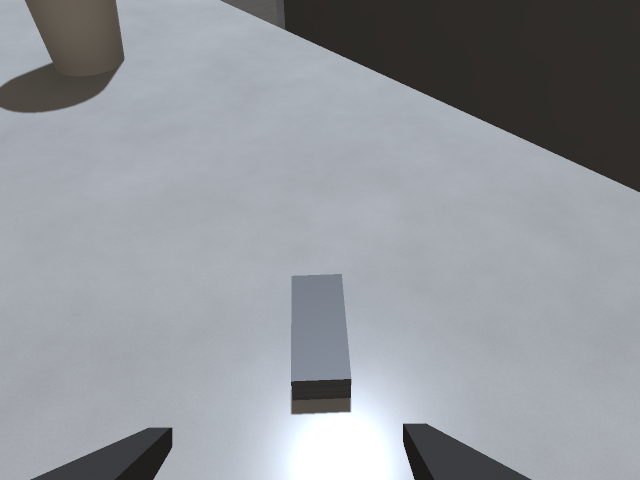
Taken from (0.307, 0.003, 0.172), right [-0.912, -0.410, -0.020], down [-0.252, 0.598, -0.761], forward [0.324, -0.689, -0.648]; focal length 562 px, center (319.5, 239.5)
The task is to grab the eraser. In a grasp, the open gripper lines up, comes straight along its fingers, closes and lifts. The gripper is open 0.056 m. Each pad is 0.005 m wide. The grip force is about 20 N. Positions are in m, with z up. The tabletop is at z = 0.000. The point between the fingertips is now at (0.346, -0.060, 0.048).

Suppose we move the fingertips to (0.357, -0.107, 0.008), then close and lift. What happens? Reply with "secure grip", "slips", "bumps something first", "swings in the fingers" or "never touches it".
secure grip

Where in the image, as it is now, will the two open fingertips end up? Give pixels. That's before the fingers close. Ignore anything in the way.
(248, 372) and (407, 370)

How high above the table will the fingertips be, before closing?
0.008 m

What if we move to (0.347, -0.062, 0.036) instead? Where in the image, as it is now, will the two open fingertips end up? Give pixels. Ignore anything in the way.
(181, 453) and (397, 449)

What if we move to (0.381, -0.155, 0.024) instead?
(249, 241) and (387, 238)
